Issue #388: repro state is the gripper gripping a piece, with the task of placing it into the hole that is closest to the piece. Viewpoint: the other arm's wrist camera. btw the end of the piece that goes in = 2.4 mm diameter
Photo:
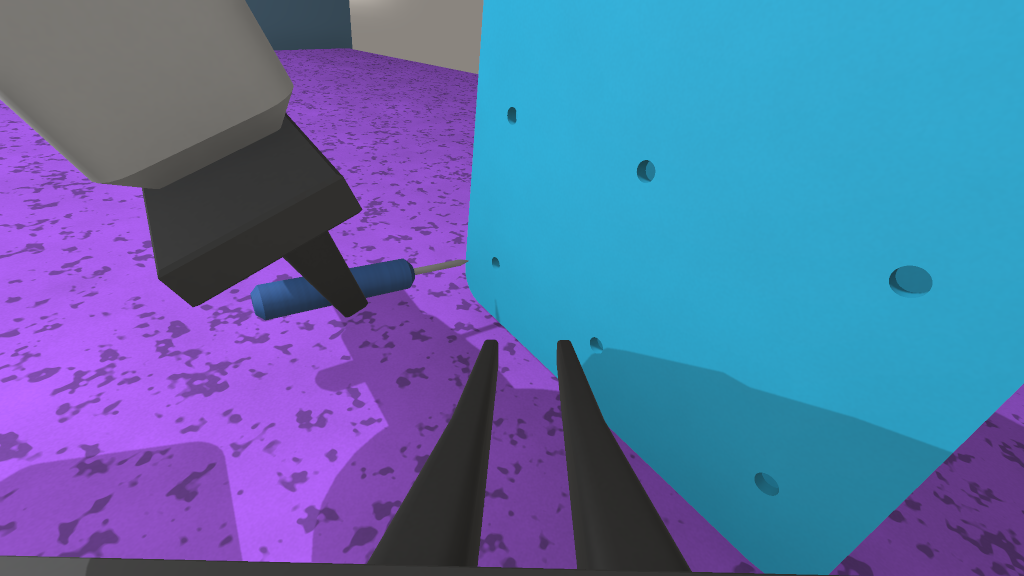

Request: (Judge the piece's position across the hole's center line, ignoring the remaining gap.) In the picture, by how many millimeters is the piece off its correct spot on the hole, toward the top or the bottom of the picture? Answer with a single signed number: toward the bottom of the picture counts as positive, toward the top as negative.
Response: -3.5 mm
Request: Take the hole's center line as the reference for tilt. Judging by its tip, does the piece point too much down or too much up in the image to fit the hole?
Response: down
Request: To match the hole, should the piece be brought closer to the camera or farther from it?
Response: Closer
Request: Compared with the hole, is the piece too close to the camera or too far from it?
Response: Too far
